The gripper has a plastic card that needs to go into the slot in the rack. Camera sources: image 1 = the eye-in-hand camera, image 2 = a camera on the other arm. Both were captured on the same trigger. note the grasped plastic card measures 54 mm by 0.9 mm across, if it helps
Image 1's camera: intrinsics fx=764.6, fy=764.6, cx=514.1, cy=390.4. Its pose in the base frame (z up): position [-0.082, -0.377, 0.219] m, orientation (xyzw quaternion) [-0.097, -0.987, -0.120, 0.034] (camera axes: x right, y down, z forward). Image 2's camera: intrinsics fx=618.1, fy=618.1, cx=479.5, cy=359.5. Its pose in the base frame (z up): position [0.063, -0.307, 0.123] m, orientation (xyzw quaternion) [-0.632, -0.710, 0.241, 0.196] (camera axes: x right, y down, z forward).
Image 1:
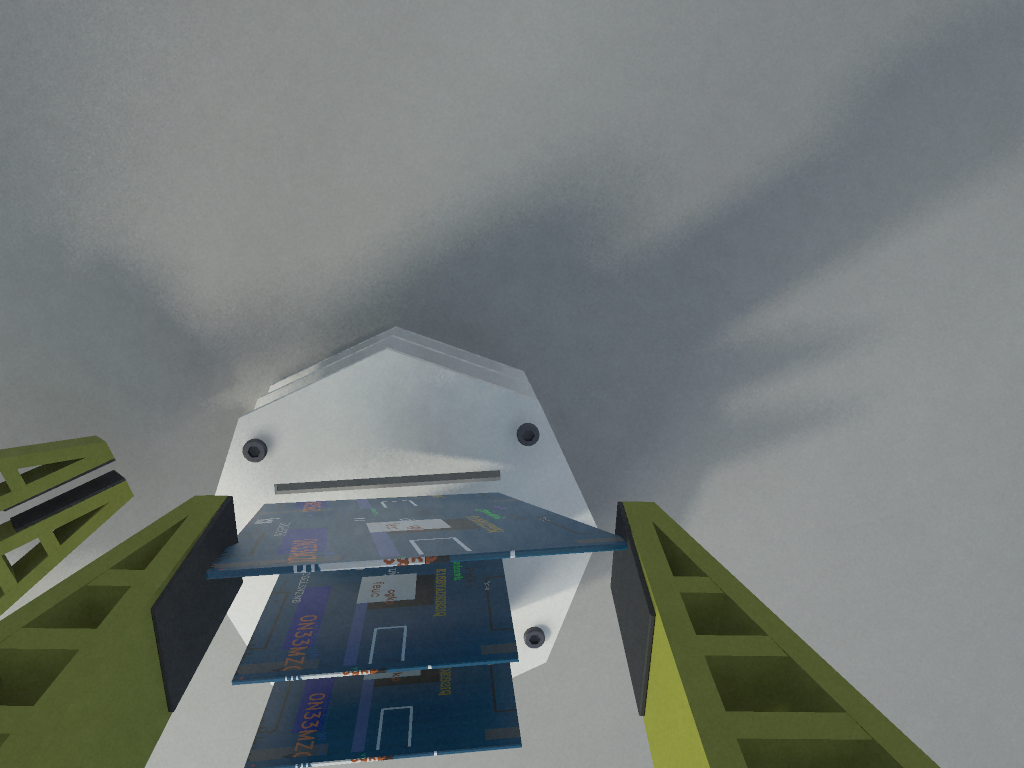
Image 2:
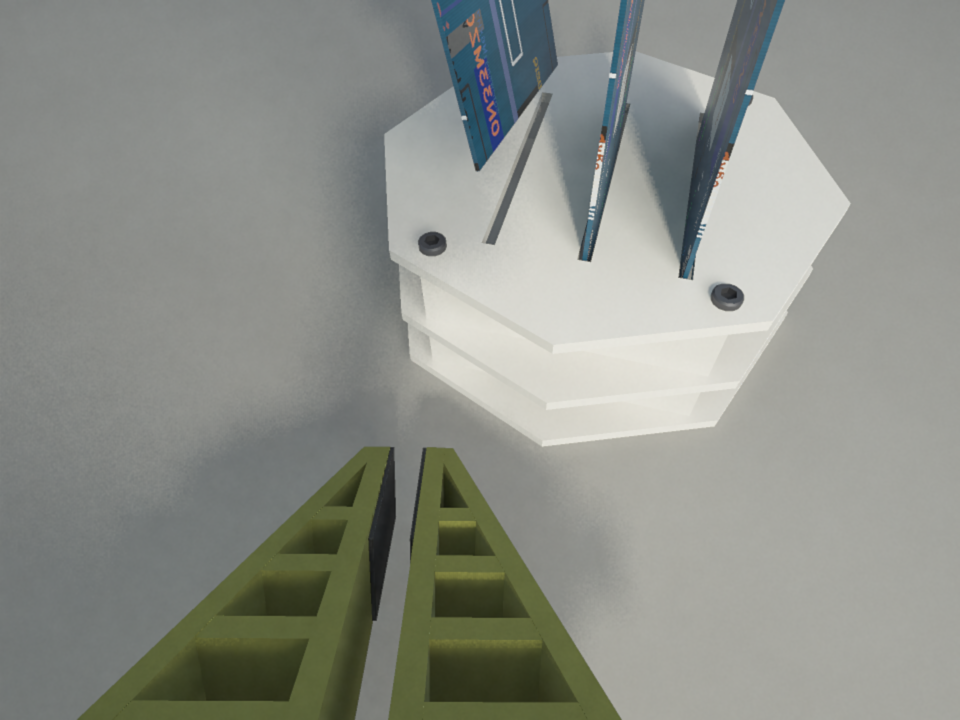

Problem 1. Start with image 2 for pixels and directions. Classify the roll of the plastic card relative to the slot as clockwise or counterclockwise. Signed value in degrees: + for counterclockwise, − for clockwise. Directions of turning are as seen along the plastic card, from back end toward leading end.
-3

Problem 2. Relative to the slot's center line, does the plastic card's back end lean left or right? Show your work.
Leading end at (522, 111)
10 mm back along its center line: (512, 61)
If it were straight, that would be at (524, 65)
The difference has a component of 11.5 px left
At about 5.08 px/mm, that's 11.5 / 5.08 = 2.3 mm
Its back end leans asin(2.3 / 10) = 13° that way, so its leading end points right
Answer: Left

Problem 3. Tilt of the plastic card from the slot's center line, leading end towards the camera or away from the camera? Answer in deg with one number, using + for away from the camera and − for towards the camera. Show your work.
If it were straight, the plastic card would be seen about 58° from end-on
It's seen about 71° from end-on
Its back end leans 71 - 58 = 13° away from the camera, so its leading end points towards the camera
Answer: -13
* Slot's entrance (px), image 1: (388, 482)
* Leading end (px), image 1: (385, 499)
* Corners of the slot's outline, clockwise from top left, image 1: (273, 484), (500, 470), (500, 480), (275, 494)
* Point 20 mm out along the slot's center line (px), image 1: (382, 513)
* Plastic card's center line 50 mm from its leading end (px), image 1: (406, 525)
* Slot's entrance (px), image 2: (521, 159)
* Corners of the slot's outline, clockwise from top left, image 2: (542, 92), (553, 93), (494, 245), (481, 242)
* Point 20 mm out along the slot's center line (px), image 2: (523, 74)
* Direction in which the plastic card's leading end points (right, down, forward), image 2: [0.24, 0.74, 0.63]
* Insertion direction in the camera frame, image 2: [0.03, 0.59, 0.81]
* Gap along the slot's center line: 11.8 mm
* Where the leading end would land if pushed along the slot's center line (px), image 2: (521, 159)
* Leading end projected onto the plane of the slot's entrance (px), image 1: (388, 482)
